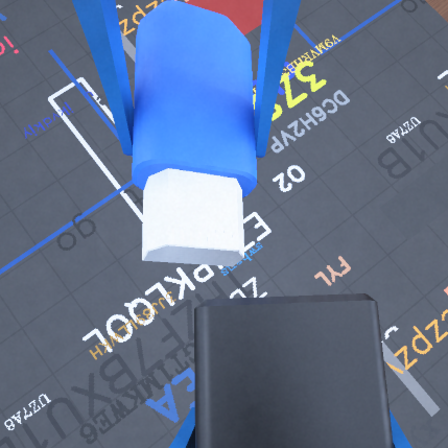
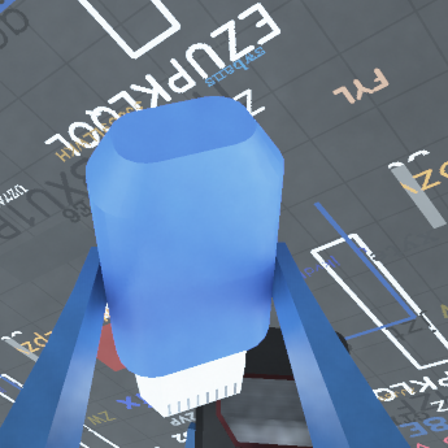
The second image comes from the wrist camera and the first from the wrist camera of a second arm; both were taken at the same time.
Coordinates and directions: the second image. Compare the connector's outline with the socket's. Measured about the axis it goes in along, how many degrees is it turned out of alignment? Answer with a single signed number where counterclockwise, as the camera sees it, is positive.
+21 degrees
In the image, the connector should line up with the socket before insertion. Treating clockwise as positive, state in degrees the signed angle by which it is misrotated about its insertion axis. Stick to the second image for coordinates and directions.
-21°
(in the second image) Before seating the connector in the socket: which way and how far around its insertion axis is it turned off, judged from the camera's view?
counterclockwise 21°
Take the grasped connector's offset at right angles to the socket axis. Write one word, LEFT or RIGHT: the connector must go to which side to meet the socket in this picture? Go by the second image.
RIGHT
